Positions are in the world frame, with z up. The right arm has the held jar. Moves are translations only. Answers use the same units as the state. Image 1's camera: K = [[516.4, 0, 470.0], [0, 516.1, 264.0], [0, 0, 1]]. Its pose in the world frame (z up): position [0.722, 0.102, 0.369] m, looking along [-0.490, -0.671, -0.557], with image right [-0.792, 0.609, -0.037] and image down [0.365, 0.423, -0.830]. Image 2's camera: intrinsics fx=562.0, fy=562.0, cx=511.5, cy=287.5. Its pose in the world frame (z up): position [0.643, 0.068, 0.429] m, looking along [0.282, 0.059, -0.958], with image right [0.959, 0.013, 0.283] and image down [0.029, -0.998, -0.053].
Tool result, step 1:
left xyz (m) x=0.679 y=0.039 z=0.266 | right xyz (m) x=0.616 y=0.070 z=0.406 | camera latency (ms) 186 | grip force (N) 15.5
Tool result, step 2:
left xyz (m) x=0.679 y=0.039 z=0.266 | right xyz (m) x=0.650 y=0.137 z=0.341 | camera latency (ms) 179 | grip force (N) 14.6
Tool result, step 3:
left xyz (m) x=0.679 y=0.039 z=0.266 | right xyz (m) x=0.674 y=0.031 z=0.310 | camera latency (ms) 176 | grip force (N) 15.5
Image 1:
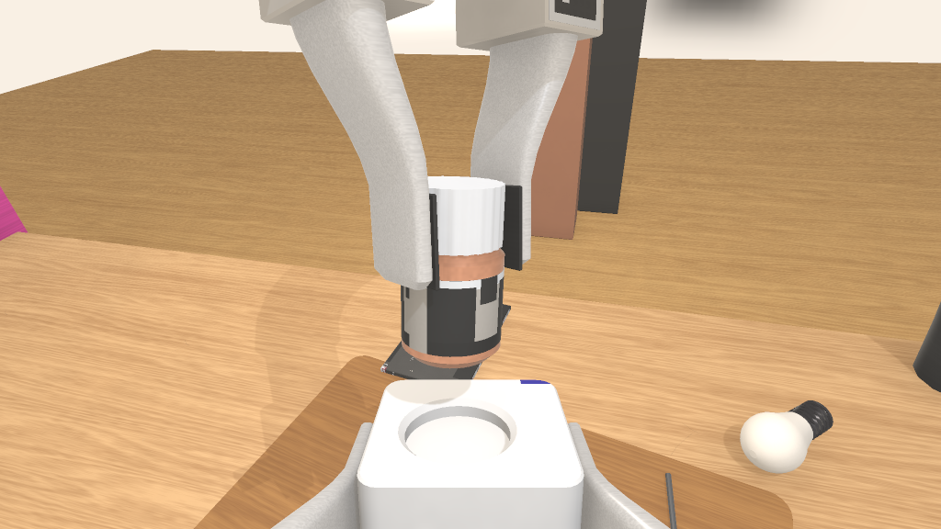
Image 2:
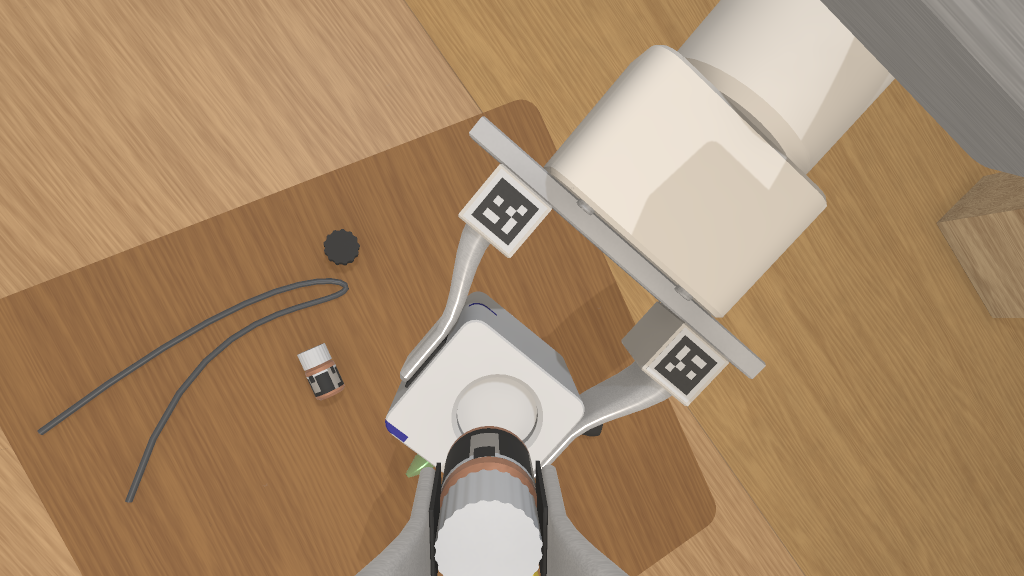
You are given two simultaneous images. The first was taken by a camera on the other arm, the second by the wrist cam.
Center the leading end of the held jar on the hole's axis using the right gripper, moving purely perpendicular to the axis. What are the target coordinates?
x=0.676 y=0.036 z=0.312
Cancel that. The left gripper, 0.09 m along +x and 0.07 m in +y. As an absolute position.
x=0.769 y=0.109 z=0.266
